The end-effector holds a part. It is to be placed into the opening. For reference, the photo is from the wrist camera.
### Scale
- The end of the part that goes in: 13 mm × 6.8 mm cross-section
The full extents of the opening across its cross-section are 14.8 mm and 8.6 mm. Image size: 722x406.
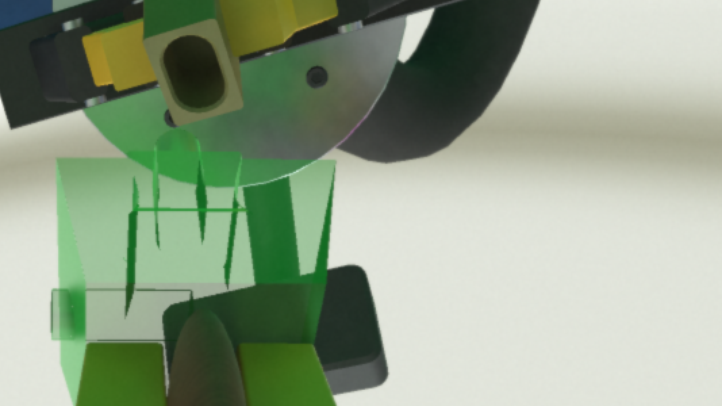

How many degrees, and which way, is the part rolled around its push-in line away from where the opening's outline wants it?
21° clockwise.
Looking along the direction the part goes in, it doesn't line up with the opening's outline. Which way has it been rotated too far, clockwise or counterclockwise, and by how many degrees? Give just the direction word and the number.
clockwise 21
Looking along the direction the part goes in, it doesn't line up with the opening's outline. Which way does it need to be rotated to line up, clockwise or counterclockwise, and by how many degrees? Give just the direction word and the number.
counterclockwise 21
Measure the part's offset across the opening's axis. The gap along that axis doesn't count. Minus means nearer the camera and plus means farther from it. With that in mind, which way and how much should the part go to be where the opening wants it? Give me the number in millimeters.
+1 mm
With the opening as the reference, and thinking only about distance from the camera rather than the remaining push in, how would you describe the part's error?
Closer to the camera than the target
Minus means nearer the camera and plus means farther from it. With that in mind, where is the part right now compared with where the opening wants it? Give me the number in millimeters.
-1 mm
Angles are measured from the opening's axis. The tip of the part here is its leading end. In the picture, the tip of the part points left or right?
left
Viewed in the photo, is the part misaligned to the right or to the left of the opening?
Left
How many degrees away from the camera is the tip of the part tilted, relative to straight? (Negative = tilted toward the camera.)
8°
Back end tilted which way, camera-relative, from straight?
Toward the camera.
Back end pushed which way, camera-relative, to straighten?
Away from the camera.
